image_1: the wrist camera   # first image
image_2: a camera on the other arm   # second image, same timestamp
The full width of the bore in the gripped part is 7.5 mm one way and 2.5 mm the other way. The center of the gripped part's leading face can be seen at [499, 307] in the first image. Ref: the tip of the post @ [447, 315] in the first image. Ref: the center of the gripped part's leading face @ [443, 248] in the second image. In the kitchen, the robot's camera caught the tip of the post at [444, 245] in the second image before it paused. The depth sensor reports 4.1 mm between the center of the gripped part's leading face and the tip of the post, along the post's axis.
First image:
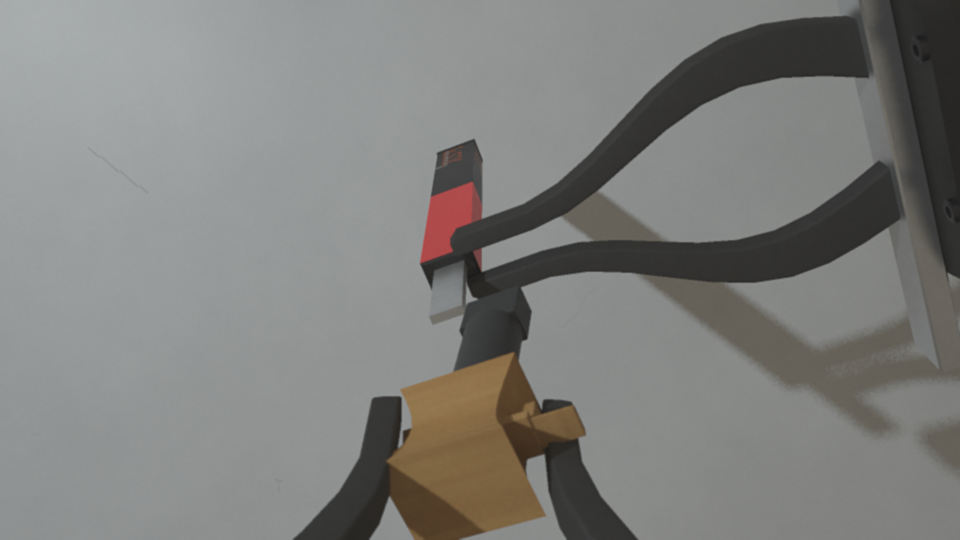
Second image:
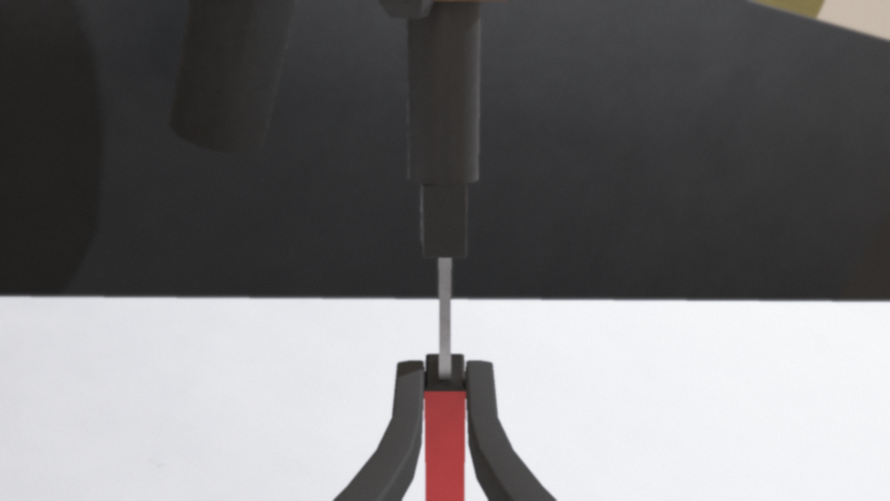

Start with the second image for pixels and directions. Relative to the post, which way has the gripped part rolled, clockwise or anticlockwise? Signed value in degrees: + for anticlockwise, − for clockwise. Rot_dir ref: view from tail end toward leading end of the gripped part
2.9
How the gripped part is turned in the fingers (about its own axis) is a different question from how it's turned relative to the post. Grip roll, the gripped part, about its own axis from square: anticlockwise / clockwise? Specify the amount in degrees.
anticlockwise, 25.1°
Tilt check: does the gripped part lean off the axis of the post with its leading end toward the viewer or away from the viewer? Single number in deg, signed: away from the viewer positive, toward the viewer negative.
-7.1
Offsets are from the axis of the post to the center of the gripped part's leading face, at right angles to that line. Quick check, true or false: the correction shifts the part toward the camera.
False
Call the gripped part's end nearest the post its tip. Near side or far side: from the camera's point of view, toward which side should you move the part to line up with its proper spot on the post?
Far side
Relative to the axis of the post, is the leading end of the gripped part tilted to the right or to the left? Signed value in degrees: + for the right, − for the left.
-0.1
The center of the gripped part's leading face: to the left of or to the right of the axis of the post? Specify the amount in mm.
0 mm
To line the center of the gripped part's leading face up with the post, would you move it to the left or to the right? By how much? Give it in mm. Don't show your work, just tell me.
0 mm
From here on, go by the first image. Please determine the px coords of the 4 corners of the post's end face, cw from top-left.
[428, 316], [461, 305], [465, 313], [432, 325]
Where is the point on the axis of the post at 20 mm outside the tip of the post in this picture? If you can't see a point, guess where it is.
[443, 362]
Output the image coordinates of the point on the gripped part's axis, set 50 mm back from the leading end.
[465, 462]
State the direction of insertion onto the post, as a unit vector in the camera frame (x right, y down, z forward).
[0.00, -0.39, 0.92]
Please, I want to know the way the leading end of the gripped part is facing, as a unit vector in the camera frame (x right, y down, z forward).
[0.12, -0.42, 0.90]
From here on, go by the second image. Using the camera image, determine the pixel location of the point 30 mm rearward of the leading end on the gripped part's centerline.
[443, 47]
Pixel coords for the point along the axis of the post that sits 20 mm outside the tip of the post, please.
[444, 128]
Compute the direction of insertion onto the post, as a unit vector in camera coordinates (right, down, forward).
[0.00, 0.92, 0.39]
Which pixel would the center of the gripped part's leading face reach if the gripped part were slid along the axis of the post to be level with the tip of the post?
[443, 272]
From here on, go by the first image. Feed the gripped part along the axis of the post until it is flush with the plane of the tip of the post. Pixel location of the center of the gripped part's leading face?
[499, 298]
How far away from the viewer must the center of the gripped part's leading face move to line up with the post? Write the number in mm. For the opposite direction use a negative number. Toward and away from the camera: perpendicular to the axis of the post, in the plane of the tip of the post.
4
